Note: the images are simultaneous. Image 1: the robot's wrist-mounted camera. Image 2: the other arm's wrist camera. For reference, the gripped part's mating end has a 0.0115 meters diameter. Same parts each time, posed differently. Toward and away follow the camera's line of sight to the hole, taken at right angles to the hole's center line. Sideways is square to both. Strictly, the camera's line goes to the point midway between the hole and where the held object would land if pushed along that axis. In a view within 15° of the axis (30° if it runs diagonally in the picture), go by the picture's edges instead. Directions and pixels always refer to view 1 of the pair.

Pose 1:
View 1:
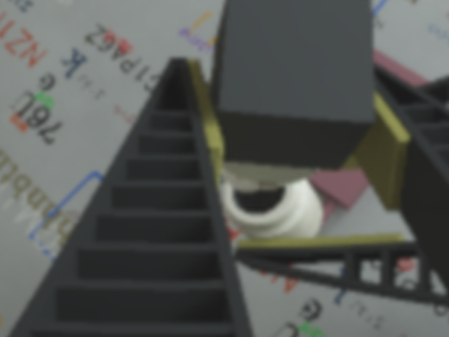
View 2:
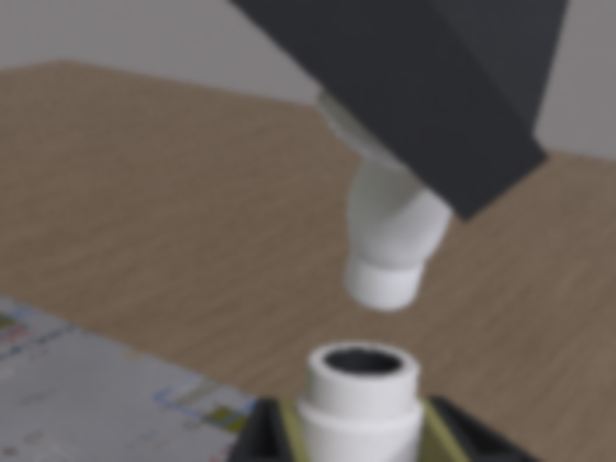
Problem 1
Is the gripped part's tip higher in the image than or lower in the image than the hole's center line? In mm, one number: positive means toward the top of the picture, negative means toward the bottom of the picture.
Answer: 2

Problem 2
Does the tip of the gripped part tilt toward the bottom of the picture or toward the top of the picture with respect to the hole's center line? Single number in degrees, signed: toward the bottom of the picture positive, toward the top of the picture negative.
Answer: 0
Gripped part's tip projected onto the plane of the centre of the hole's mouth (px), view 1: (258, 183)
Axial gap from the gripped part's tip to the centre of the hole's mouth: 13 mm

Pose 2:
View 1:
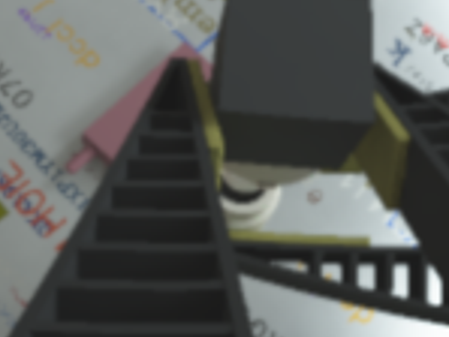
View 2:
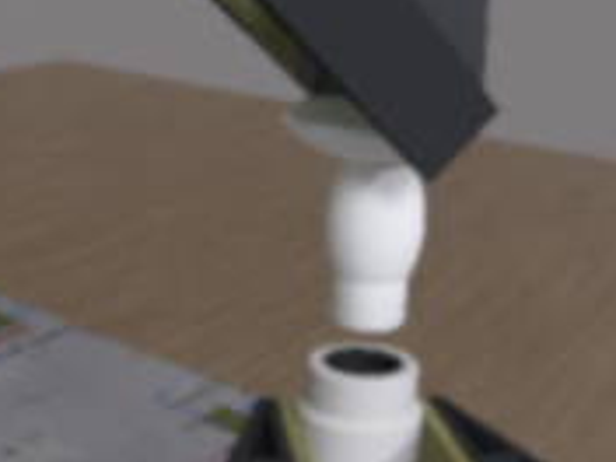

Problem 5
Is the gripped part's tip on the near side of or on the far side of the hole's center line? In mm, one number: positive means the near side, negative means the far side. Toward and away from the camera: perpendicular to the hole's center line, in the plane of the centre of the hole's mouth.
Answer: 0

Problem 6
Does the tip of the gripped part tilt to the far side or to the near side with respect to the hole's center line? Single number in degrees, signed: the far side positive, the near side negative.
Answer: 0
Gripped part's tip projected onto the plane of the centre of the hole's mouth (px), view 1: (241, 178)
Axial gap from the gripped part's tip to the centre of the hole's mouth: 7 mm
